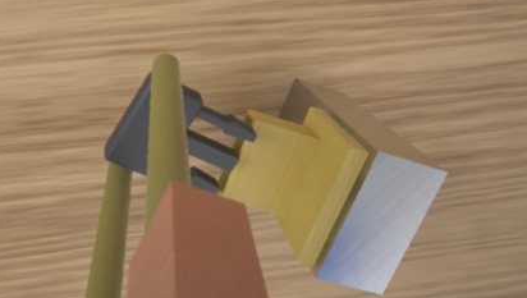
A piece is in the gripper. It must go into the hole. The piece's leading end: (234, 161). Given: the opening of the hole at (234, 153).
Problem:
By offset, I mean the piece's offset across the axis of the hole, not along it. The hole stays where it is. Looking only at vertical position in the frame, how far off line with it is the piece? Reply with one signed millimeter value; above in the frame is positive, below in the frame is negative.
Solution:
-3 mm
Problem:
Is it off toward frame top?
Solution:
No
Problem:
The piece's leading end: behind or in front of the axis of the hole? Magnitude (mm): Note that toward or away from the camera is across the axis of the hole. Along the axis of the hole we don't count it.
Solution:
in front, 6 mm
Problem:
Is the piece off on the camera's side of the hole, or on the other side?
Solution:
the camera's side
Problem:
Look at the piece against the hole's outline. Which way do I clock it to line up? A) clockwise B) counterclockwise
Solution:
B
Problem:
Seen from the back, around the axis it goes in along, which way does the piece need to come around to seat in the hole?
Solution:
Counterclockwise
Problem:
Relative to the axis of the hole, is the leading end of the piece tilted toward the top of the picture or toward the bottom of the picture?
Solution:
down
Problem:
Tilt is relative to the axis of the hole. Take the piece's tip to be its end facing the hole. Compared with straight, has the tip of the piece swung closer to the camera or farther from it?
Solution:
farther
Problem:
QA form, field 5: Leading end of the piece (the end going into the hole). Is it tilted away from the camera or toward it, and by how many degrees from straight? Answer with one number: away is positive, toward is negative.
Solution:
7°
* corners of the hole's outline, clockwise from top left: (247, 113), (252, 121), (221, 194), (217, 184)
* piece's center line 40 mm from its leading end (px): (137, 119)
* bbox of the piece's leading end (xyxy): [212, 127, 257, 195]
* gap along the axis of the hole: 3 mm
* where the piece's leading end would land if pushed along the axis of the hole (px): (240, 163)
